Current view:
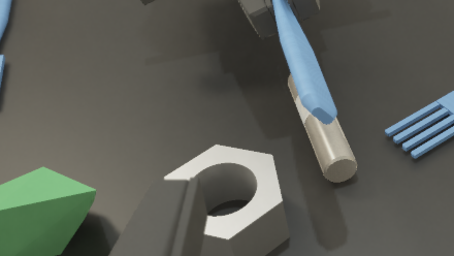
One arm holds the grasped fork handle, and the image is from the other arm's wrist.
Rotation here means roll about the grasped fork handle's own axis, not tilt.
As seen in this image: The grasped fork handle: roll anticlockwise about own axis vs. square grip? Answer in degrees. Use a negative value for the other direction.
20
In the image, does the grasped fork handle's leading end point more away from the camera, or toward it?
toward
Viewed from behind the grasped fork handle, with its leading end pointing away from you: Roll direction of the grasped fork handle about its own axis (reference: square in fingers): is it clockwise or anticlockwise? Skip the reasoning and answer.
clockwise
